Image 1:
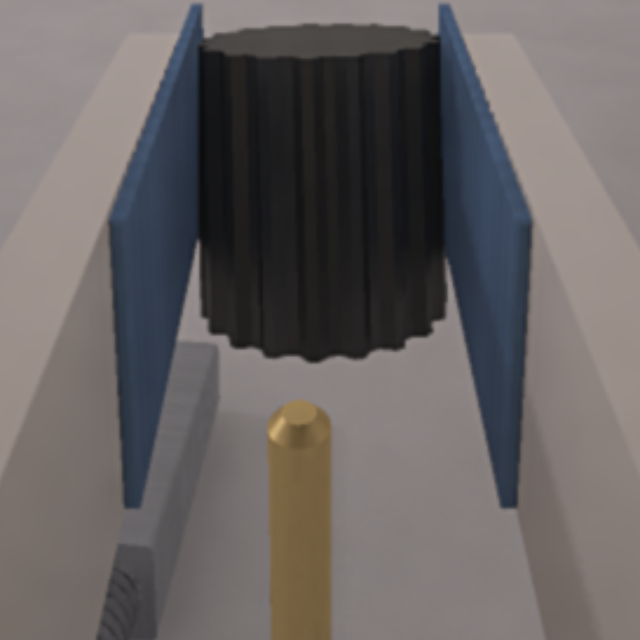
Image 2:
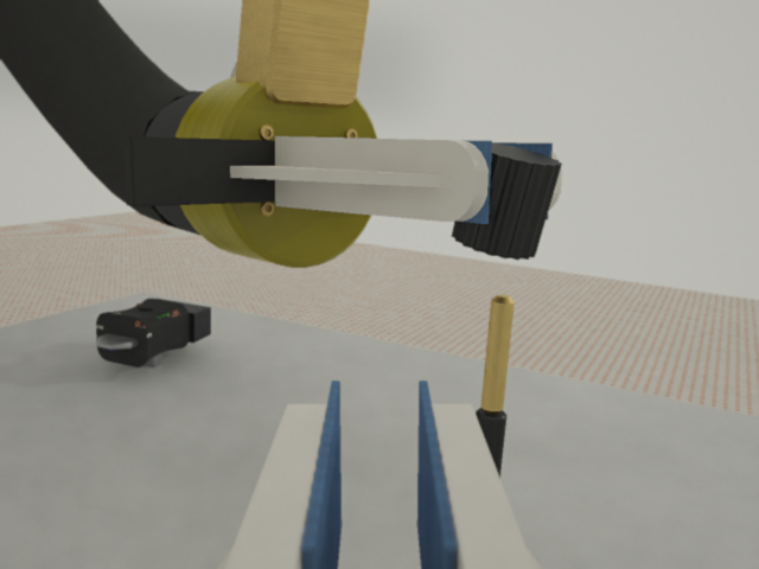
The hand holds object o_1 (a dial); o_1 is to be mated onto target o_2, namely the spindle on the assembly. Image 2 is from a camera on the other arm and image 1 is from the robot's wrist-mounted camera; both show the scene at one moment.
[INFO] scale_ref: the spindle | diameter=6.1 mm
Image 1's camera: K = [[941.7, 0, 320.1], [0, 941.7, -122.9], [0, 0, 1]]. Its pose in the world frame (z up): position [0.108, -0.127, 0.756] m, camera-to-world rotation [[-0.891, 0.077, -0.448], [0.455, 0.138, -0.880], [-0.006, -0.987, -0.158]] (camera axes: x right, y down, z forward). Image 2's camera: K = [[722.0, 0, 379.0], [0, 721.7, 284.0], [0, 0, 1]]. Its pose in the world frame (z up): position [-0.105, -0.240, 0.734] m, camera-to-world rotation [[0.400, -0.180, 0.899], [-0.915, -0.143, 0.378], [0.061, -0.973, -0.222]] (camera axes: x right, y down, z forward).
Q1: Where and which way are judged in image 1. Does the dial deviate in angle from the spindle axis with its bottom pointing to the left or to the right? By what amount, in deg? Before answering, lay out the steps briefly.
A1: Bottom at [324, 303]
20 mm back along its center line: [318, 77]
If it were straight, that would be at [322, 89]
The difference has a component of 3.5 px to the left
At about 11.38 px/mm, that's 3.5 / 11.38 = 0.3 mm
Its top leans asin(0.3 / 20) = 1° that way, so its bottom points to the right
Answer: Right, 1°
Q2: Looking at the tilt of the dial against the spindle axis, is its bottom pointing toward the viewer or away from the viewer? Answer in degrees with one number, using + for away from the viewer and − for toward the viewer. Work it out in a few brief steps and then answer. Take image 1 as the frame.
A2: If it were straight, the dial would be seen about 57° from end-on
It's seen about 67° from end-on
Its top leans 67 - 57 = 10° away from the viewer, so its bottom points toward the viewer
Answer: -10
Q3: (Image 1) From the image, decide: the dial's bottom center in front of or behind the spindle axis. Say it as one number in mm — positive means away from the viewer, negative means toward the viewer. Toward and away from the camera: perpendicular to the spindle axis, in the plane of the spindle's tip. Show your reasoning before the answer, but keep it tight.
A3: Image 1: bottom at [324, 303], spindle at [299, 412]
Image 2: bottom at [493, 244], spindle at [503, 295]
Let g be the gap along the axis, d the offset away from image 1's camera, and s the offset to the right in image 1
s ≈ 2.4 mm
In image 1 it looks 8.4 mm out along the axis: 0.78 g + 0.62 d - 0.01 s = 8.4
In image 2 it looks 12.8 mm out along the axis: 0.97 g - 0.14 d - 0.17 s = 12.8
Solving: g = 13.2 mm, d = -3.0 mm
Answer: -3.0
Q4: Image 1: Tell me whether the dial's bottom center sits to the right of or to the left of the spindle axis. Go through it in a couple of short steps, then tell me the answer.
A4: Bottom at [324, 303], spindle at [299, 412]
Gap along the axis ≈ 13.1 mm
Pushed straight on, it lands at [324, 434]
Its miss has a component of 25.7 px to the right
Scale that way ≈ 10.76 px/mm
Offset = 25.7 / 10.76 = 2.4 mm
Answer: Right
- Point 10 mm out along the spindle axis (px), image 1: [298, 315]
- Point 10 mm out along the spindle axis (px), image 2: [507, 257]
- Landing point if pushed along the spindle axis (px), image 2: [488, 294]
